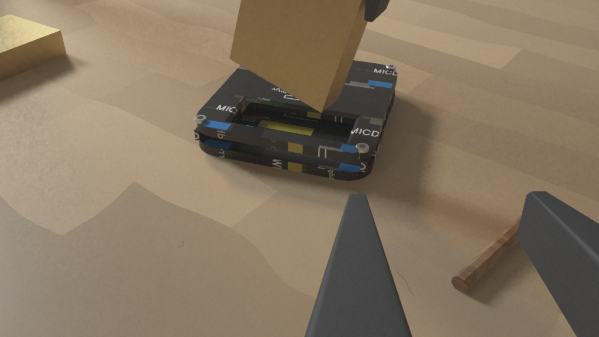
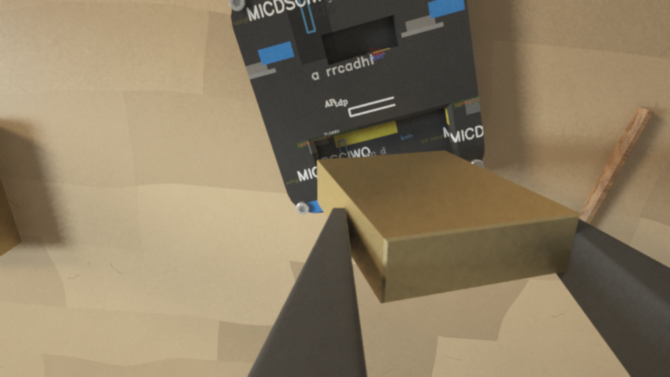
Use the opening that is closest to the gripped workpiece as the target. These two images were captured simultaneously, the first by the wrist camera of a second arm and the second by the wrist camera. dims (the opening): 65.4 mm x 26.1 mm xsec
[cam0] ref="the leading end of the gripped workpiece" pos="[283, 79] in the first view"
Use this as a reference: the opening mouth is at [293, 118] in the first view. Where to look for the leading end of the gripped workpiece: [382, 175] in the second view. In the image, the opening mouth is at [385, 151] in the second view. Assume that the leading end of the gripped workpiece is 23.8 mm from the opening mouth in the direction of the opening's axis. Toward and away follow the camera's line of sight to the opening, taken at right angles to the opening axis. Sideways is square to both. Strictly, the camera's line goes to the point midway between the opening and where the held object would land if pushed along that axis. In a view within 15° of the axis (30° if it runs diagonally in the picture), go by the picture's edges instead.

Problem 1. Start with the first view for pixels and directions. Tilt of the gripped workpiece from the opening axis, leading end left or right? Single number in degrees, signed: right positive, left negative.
-13.5
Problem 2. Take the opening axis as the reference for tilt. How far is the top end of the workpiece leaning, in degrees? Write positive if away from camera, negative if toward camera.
-6.4°
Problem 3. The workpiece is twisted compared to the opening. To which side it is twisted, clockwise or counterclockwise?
Clockwise
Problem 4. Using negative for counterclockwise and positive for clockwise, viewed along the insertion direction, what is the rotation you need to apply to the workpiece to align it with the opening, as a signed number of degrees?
-14.8°
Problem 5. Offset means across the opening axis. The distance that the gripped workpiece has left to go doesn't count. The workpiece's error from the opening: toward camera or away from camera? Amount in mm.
Toward camera, 1 mm.
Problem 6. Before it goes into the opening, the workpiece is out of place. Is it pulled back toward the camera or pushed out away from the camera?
Pulled back
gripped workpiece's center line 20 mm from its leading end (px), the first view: [293, 46]
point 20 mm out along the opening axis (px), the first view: [294, 85]
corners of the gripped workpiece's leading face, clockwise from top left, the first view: [231, 59], [250, 49], [336, 99], [320, 112]
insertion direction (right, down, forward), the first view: [-0.02, 0.81, 0.59]
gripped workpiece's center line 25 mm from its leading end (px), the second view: [406, 195]
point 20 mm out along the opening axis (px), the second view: [390, 164]
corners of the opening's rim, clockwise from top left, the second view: [313, 142], [447, 108], [455, 159], [327, 191]
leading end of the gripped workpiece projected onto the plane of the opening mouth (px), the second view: [376, 158]
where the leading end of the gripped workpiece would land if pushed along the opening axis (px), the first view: [283, 119]
